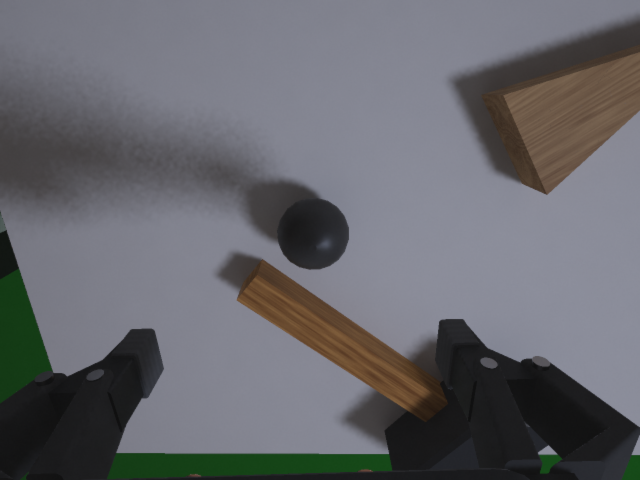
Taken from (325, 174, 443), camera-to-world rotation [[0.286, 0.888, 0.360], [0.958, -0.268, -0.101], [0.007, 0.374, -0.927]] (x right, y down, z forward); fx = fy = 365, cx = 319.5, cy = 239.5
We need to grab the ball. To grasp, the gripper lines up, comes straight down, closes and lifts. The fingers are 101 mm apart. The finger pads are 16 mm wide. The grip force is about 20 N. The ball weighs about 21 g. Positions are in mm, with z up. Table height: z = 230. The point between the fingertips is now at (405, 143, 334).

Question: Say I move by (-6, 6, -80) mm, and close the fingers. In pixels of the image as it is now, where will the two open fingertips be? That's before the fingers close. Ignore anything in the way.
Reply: (221, 245) and (402, 239)

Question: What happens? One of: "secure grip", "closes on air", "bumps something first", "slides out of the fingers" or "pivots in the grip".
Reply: secure grip

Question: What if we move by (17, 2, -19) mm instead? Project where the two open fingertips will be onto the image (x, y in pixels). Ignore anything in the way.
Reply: (199, 350) and (435, 343)
